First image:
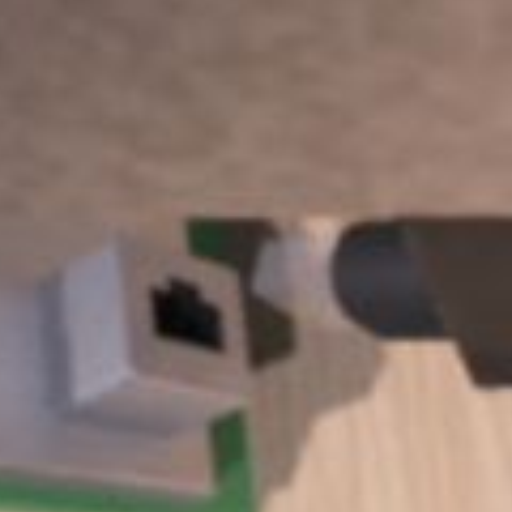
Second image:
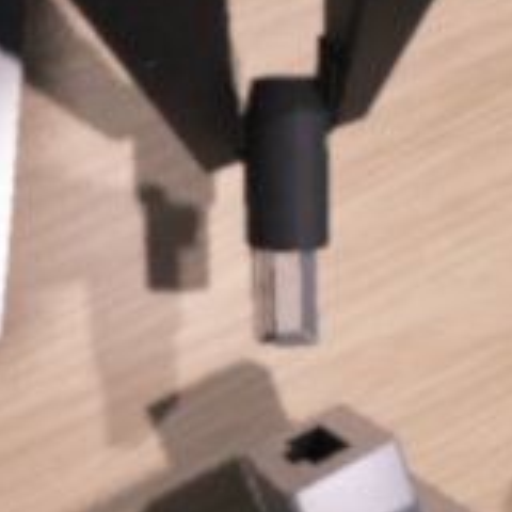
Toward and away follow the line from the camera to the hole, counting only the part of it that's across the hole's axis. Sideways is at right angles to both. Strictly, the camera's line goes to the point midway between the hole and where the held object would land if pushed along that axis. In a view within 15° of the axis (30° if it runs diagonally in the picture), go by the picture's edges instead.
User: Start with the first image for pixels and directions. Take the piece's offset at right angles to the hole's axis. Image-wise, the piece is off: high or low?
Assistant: Low
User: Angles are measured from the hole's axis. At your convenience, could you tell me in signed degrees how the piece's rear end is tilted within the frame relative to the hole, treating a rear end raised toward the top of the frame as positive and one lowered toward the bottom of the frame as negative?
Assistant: -16°
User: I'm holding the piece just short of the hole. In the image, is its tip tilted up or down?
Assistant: Up
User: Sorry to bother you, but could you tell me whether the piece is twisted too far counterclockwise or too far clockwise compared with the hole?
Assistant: Clockwise
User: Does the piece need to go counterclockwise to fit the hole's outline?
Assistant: Yes
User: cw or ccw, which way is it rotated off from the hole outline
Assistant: cw
